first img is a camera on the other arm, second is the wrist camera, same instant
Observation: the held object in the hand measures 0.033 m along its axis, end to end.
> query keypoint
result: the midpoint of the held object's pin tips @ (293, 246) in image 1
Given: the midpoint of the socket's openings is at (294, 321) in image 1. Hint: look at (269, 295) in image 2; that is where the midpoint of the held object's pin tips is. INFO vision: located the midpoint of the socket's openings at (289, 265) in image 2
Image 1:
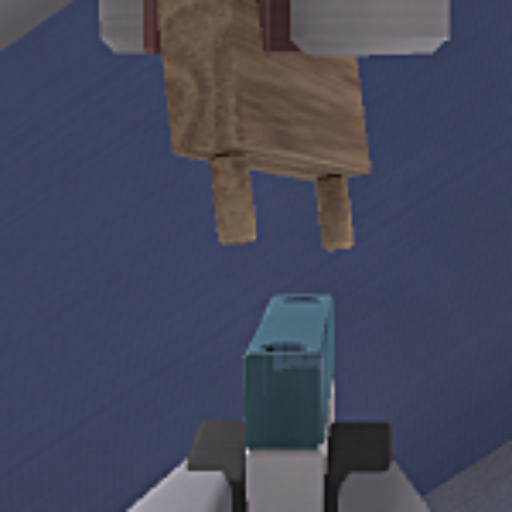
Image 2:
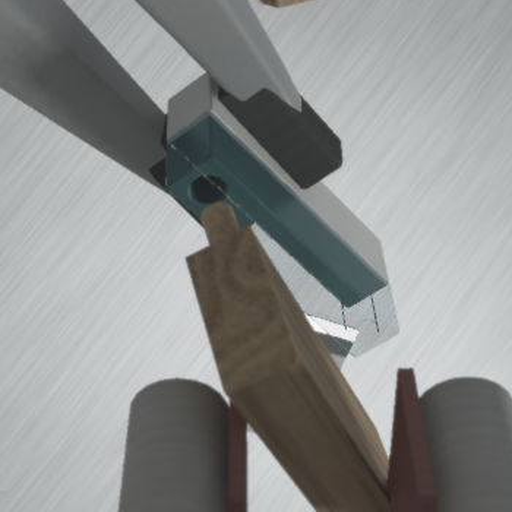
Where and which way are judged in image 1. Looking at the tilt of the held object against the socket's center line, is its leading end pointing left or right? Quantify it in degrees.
right, 7°
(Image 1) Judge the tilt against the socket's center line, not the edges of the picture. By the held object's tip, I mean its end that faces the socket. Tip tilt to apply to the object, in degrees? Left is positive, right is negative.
+7°
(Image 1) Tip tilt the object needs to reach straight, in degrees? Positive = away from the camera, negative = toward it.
+10°
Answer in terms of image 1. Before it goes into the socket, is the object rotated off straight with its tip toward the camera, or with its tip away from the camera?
It's rotated with its tip toward the camera.
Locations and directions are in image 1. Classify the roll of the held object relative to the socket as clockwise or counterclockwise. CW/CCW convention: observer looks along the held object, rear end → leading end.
clockwise
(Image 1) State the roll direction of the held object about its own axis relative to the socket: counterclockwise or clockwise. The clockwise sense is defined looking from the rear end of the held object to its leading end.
clockwise
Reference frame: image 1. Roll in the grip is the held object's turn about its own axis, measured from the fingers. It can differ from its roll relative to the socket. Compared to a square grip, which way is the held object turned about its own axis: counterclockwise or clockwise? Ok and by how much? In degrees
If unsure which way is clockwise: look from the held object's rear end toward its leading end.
counterclockwise, 23°
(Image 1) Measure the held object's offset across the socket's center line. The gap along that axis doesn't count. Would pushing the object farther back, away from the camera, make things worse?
No
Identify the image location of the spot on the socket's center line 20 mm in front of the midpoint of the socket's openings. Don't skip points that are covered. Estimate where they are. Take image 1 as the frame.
(293, 172)
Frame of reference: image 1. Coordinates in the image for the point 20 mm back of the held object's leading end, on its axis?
(275, 95)
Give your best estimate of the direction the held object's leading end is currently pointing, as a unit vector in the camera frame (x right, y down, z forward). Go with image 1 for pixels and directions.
[0.12, 0.99, -0.01]
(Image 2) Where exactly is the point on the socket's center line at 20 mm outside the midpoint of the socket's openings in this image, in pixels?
(299, 359)
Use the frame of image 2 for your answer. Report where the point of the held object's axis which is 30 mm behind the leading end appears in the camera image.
(330, 463)
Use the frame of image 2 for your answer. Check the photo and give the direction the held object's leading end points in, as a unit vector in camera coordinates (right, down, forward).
[-0.23, -0.61, 0.76]
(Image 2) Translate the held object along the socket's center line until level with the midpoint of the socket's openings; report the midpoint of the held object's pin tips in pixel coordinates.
(265, 246)
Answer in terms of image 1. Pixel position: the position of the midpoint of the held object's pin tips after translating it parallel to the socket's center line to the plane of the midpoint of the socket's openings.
(294, 327)
